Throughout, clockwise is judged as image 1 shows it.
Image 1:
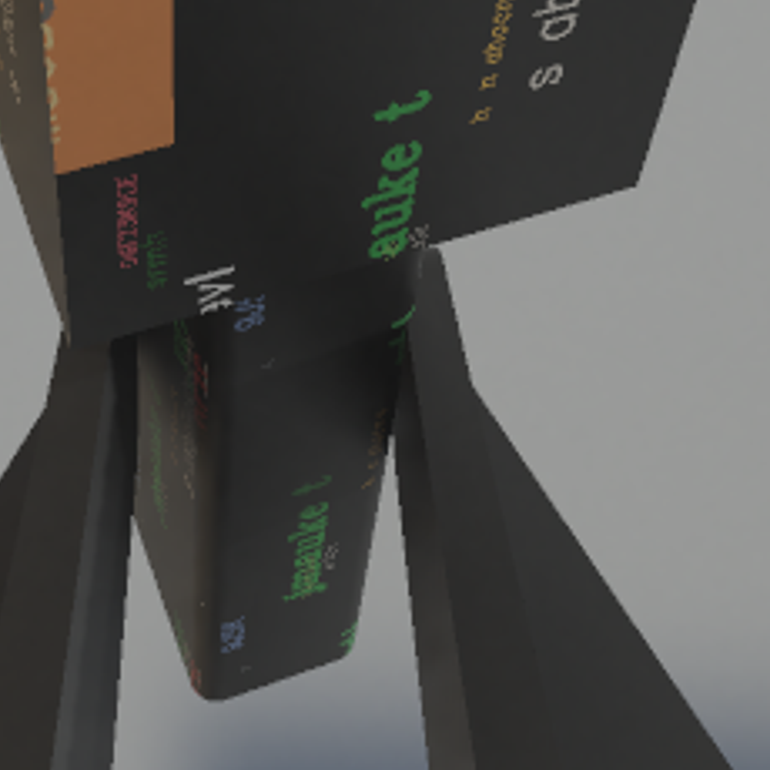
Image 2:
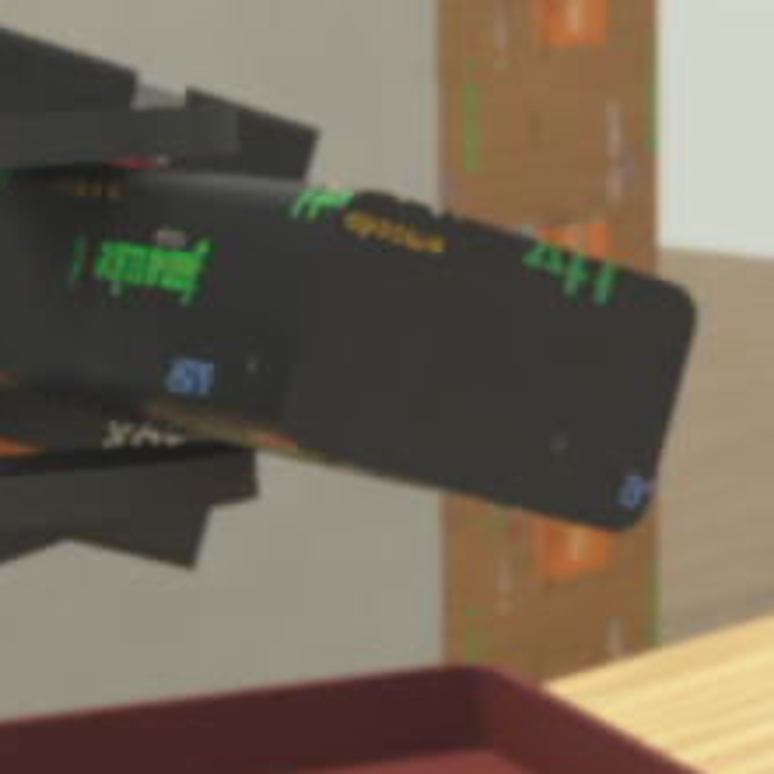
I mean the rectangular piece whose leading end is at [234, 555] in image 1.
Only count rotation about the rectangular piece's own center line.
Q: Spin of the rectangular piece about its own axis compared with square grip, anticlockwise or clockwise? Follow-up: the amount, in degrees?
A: 20° anticlockwise
